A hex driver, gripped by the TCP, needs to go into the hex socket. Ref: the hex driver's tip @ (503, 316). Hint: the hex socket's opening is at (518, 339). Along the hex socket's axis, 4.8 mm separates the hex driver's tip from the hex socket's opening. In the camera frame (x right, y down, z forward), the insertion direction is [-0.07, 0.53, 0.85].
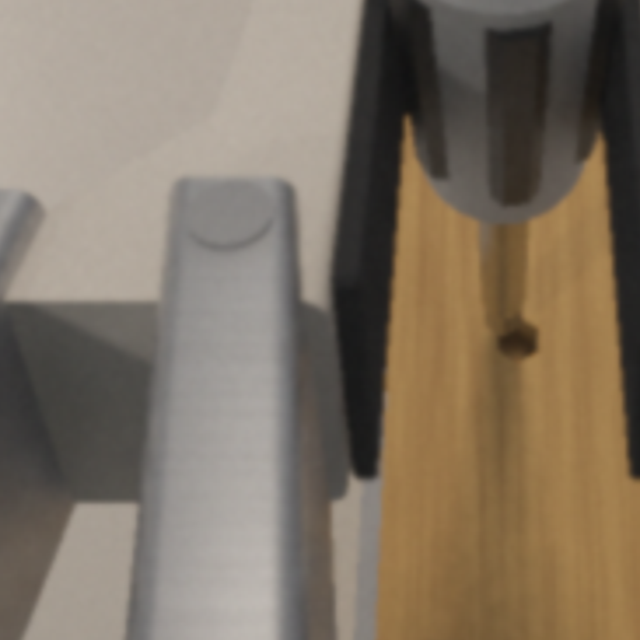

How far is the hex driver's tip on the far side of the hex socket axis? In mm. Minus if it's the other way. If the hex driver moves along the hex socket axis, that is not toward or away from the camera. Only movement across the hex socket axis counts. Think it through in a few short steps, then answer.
Tip at (503, 316), hex socket at (518, 339)
Gap along the axis ≈ 4.8 mm
Pushed straight in, it lands at (500, 328)
Its miss has a component of 5.8 px farther from the camera
Scale that way ≈ 7.63 px/mm
Offset = 5.8 / 7.63 = 0.8 mm
So: +0.8

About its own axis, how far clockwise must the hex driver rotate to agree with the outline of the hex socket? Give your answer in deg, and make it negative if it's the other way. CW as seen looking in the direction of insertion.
0

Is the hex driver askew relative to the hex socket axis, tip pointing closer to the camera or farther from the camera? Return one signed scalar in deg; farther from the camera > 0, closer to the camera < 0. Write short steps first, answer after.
Tip at (503, 316)
50 mm back along its center line: (503, 187)
If it were straight, that would be at (540, 140)
The difference has a component of 52.3 px closer to the camera
At about 9.66 px/mm, that's 52.3 / 9.66 = 5.4 mm
Its rear end leans asin(5.4 / 50) = 6° that way, so its tip points farther from the camera
So: +6
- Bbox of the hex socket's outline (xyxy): [498, 318, 538, 360]
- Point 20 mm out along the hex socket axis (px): (532, 283)
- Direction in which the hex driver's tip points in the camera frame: [0.00, 0.45, 0.89]
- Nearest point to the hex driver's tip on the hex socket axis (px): (521, 326)
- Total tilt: 7 deg
